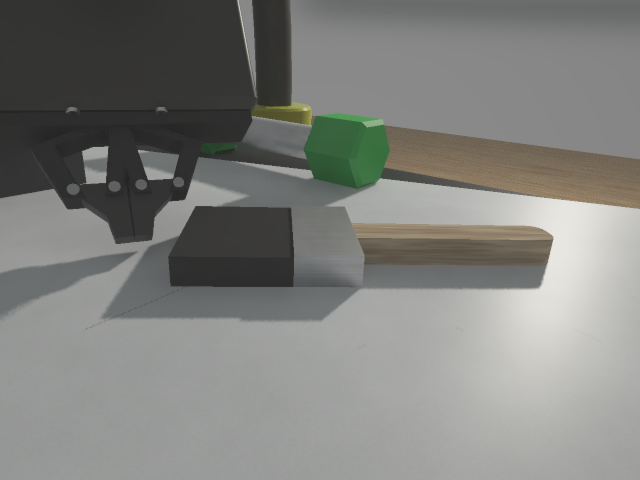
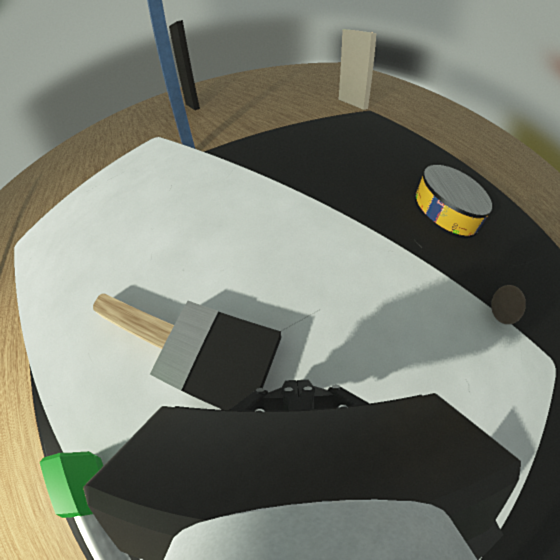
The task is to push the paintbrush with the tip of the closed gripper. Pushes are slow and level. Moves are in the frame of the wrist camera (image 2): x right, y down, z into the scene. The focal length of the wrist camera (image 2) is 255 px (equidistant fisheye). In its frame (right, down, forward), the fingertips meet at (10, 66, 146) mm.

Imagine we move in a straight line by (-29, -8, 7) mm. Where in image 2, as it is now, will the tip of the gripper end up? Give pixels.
(250, 372)

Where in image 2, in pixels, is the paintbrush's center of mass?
(182, 344)

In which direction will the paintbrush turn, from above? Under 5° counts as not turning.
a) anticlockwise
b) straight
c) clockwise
b

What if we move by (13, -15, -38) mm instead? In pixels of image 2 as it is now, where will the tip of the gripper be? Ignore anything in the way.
(330, 390)

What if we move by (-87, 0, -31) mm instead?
(140, 399)

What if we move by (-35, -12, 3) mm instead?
(239, 368)
